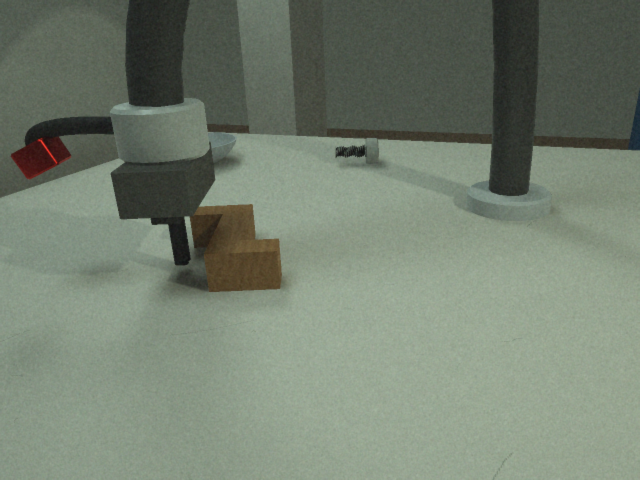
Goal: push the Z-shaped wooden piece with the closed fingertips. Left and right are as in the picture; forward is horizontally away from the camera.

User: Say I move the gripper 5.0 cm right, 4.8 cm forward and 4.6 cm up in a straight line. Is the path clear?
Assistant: No.
